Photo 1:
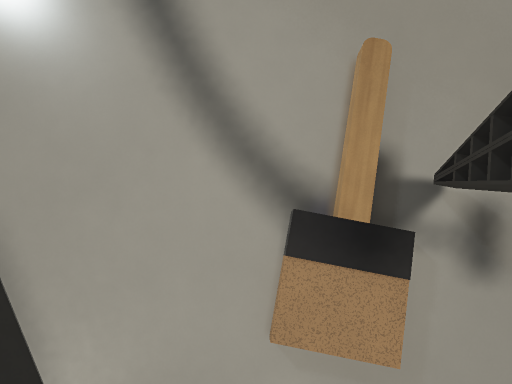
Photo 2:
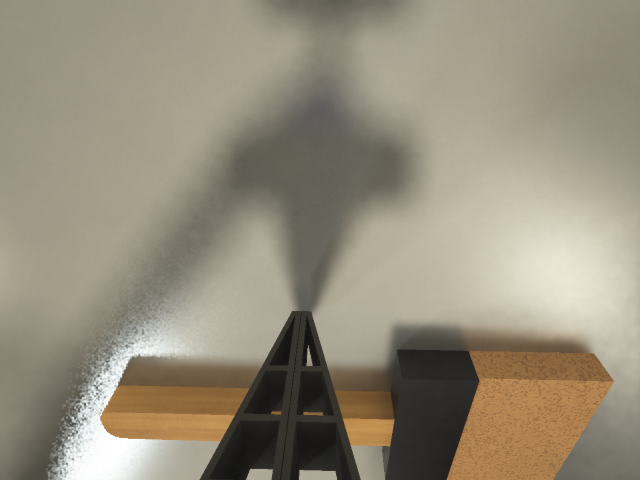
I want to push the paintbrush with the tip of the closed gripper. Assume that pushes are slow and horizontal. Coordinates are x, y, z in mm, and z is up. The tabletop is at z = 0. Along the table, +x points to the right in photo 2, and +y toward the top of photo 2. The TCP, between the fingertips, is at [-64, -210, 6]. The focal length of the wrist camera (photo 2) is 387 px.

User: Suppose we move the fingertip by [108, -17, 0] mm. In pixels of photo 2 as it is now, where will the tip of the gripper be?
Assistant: [613, 368]

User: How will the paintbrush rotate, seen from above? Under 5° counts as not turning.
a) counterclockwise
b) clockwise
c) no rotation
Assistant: c
